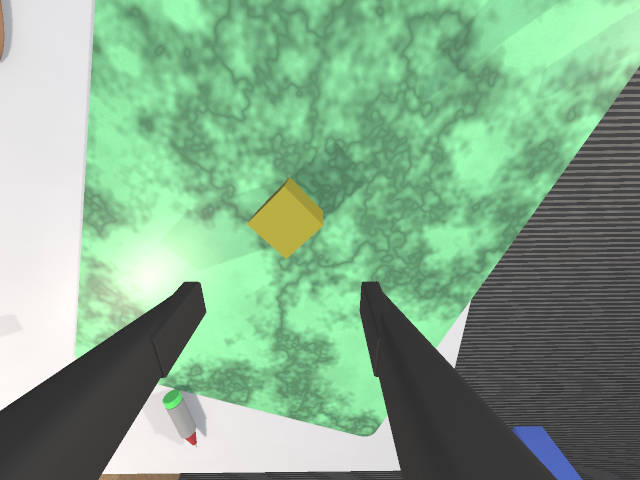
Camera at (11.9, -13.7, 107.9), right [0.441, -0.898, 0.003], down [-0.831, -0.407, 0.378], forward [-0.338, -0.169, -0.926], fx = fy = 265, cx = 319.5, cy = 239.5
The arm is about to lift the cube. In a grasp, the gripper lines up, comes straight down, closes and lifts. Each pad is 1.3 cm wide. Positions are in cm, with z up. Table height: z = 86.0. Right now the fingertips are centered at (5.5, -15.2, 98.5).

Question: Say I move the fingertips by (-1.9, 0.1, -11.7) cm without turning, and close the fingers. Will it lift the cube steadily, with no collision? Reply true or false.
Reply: false
